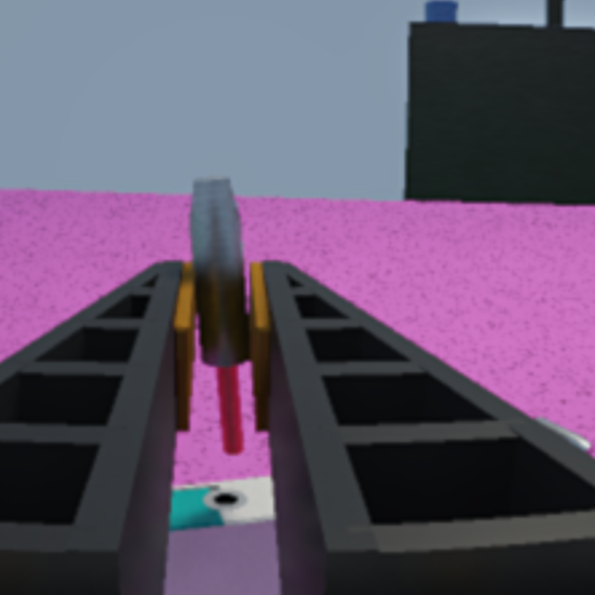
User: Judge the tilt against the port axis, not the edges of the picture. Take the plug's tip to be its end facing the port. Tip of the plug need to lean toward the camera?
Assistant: No

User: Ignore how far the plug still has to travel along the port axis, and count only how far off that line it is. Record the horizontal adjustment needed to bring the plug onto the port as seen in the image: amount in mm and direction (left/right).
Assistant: 1.4 mm left

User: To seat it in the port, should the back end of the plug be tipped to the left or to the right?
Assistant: right

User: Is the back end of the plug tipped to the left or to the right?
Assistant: left
